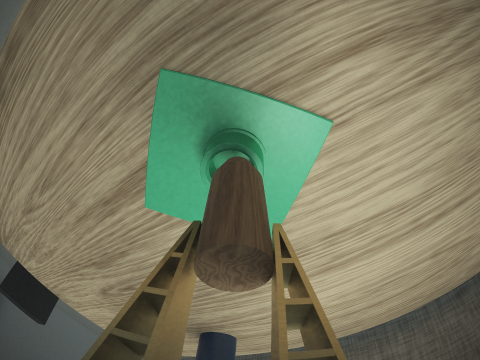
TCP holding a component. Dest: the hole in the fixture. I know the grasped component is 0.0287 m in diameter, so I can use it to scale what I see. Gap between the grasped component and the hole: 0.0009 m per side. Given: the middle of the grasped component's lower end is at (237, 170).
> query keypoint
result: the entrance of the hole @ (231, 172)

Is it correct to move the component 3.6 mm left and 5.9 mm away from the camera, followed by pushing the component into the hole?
Not yet. Tilt the component's back end 3° left, pivoting on its tip. Then make that move, and slide it straight in.
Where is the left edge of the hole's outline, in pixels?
(208, 168)
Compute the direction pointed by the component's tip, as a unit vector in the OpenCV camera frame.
[0.01, -0.51, 0.86]
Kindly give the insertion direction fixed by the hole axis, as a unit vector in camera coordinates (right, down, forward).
[0.08, -0.53, 0.85]
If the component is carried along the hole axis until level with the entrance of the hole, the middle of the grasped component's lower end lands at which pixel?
(238, 166)
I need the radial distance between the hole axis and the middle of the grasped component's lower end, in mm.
6.9 mm
